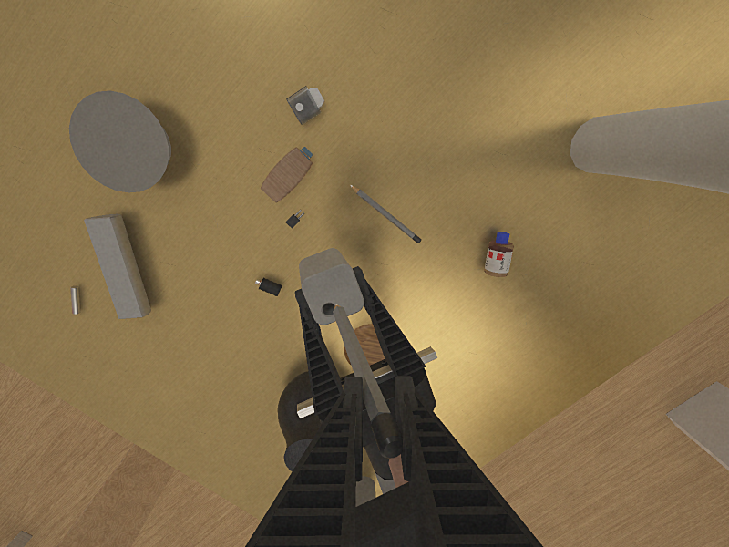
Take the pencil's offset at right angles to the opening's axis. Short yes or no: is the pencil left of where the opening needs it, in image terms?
No
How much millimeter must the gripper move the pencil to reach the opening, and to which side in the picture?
4.9 mm to the left
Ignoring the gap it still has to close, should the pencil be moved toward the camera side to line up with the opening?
No
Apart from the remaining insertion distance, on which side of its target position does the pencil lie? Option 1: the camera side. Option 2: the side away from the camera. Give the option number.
1
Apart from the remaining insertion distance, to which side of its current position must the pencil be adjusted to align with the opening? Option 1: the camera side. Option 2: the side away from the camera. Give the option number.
2
